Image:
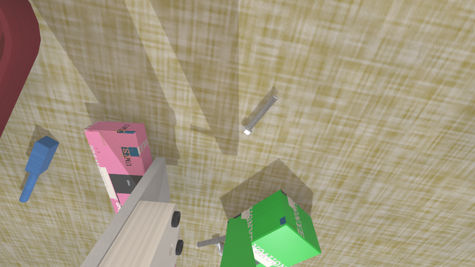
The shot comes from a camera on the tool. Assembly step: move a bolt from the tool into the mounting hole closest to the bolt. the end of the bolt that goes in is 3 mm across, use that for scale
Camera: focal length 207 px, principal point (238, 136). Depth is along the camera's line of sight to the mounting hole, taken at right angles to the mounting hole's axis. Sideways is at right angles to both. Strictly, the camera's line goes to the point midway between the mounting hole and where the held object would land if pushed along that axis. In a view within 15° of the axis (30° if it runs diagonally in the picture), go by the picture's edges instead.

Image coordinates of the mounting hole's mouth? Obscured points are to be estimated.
(171, 250)

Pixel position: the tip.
(196, 245)

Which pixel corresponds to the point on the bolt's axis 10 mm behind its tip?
(219, 239)

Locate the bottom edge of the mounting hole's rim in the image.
(169, 255)

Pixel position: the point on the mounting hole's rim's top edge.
(172, 244)

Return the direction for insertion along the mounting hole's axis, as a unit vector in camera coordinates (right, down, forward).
[-1.00, -0.09, 0.02]

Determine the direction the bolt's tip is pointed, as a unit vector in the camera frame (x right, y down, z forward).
[-0.97, 0.12, -0.22]

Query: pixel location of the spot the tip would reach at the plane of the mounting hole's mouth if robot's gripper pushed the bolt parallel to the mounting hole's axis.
(172, 242)

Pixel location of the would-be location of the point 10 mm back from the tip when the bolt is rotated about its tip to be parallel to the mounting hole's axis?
(219, 247)

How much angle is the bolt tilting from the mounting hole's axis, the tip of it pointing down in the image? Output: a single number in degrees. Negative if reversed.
+17.0

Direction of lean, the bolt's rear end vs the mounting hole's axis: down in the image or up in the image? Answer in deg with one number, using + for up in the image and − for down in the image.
+17.0

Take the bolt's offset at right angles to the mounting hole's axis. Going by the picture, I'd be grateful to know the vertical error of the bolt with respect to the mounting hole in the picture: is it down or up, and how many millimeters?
Up, 2.9 mm

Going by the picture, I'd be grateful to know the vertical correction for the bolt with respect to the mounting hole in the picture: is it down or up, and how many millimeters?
Down, 2.9 mm

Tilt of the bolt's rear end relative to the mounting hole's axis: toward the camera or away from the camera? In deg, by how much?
Hard to tell from this view: probably between 10.0 degrees toward and 23.0 degrees away. A closer look or another angle would help.
